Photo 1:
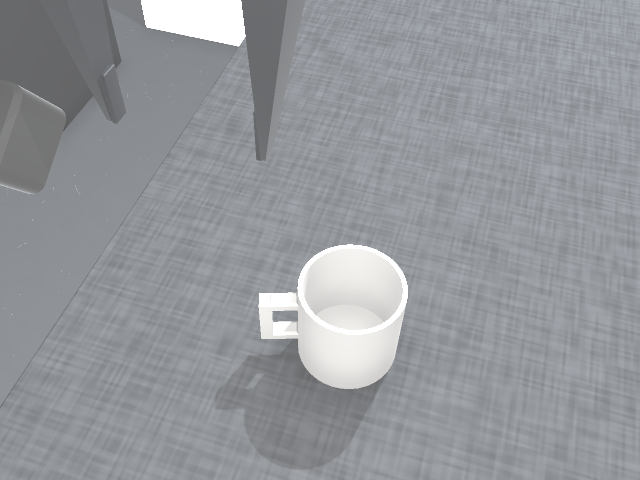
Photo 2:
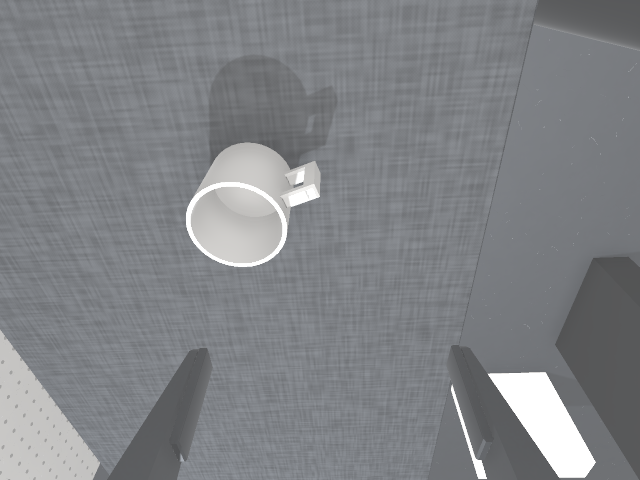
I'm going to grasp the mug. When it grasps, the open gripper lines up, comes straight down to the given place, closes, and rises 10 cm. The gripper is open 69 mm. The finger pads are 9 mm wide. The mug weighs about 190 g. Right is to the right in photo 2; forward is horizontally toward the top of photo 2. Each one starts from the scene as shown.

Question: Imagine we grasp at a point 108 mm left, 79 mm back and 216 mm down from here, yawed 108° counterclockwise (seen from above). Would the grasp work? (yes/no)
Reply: no

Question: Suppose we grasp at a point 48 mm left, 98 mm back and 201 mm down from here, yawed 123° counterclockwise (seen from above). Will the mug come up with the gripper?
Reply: Yes

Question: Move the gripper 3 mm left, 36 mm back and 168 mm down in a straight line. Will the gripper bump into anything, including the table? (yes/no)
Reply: no

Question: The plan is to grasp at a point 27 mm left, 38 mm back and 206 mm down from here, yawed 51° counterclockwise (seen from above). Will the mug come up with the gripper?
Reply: Yes

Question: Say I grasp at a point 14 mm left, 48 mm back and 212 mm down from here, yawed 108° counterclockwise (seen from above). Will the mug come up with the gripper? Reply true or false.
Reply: true

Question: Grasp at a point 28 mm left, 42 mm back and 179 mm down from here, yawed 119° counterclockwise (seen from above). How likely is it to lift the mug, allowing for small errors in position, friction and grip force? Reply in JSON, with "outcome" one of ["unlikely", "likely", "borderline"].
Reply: {"outcome": "unlikely"}
